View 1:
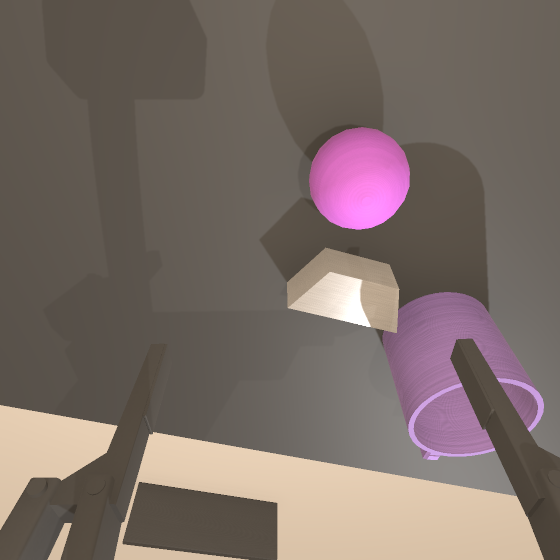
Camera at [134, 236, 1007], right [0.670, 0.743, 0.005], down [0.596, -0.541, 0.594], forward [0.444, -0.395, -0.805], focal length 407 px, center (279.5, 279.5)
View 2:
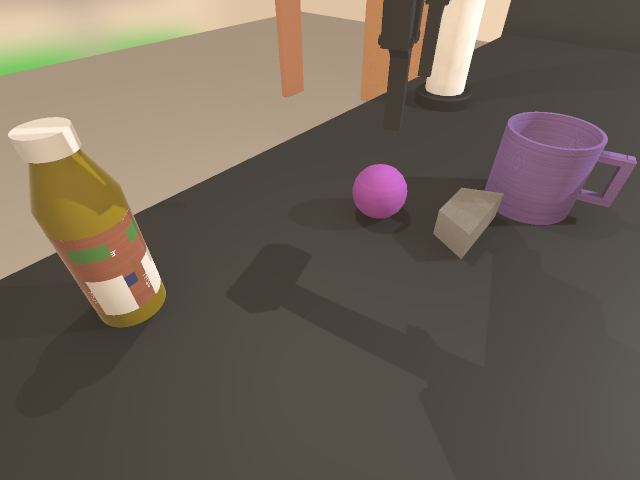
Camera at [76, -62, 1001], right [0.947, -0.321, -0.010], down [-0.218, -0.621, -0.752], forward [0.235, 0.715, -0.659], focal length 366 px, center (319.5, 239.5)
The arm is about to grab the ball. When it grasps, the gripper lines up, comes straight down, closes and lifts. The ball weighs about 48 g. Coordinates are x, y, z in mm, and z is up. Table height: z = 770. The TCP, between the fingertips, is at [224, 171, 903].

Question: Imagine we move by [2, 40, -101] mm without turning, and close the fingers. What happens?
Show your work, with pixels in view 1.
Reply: Open fingertips: [260, 179] and [456, 175]
Their height above the table: 31 mm
Way in: clear.
The fingers overlap it by 22 mm from their tips.
Width at the pads: 52 mm
Once gripped, the pads press on it about 10° from head-on.
Weight: about 48 g
Center of mass: [358, 179], 3 mm horizontally from the middle of where it's gripped
The pads can hold that.
Answer: It's held firmly, and lifts cleanly.

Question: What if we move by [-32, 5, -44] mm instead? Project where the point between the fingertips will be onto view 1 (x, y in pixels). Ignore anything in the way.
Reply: [263, 227]

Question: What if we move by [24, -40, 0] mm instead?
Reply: [274, 423]

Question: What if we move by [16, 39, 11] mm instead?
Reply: [436, 343]

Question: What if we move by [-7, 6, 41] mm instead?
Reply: [321, 440]

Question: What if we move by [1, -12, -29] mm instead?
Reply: [287, 316]

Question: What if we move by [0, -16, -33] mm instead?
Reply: [278, 314]

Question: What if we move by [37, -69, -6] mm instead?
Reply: [248, 448]

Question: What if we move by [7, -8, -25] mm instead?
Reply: [303, 325]
